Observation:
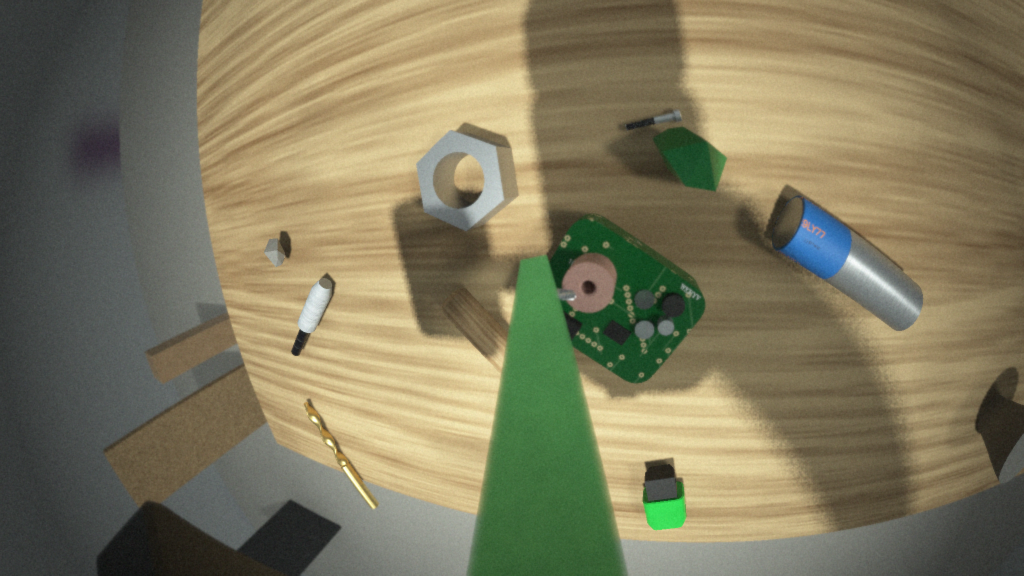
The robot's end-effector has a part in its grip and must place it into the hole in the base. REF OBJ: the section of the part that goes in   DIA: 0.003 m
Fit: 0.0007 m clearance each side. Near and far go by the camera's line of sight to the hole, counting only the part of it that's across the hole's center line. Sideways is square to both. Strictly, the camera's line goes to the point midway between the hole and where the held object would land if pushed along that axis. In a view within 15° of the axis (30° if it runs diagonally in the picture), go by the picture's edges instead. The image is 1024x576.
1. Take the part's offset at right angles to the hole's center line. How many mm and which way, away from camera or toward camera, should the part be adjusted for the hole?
2.5 mm toward the camera.
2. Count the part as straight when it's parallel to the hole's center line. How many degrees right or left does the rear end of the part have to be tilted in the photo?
24° right.
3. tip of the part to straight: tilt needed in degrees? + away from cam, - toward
-11°
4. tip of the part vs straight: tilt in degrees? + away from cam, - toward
+11°
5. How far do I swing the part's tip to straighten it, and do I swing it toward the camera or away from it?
11°, toward the camera
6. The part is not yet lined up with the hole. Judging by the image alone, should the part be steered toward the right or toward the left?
Toward the right
